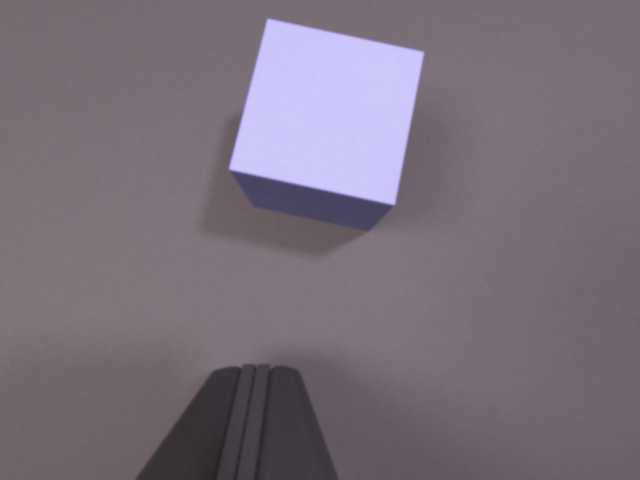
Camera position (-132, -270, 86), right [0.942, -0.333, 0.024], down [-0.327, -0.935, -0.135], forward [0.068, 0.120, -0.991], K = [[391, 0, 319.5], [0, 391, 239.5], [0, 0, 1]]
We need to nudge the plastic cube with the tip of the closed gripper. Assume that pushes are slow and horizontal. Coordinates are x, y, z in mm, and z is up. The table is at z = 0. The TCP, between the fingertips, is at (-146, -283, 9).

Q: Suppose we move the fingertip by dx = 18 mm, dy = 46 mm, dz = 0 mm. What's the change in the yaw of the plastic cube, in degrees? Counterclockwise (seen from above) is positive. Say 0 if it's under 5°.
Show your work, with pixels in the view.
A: The push goes from (257, 381) to (270, 132).
In the view, it goes mostly up.
The center of mass is at (326, 140). Projected to the push's height, it's at (325, 149).
The push's line passes left of the center of mass.
Pushing up, left of the center of mass, turns it clockwise.
Answer: -32

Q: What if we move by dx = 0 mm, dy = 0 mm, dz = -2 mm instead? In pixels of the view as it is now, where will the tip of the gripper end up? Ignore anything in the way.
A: (259, 379)

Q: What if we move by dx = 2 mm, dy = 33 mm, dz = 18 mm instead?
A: (187, 194)
